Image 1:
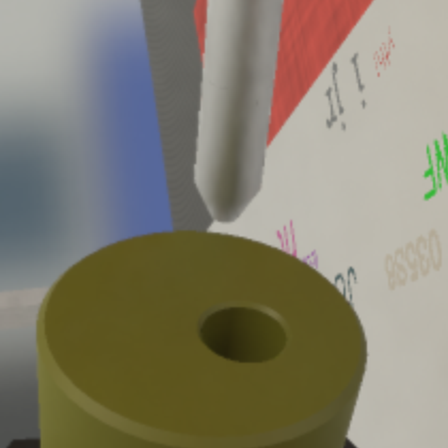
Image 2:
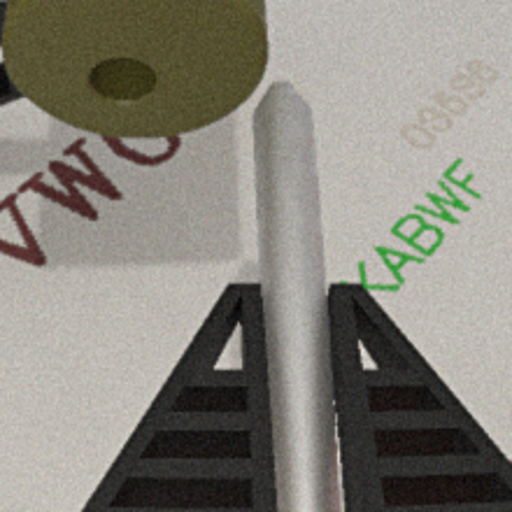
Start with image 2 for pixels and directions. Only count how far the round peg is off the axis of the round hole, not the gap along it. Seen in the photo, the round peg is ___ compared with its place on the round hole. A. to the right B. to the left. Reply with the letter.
A

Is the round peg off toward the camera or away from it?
away

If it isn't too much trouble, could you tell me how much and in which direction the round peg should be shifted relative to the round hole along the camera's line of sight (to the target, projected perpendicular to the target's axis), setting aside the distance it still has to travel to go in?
1.1 mm toward the camera
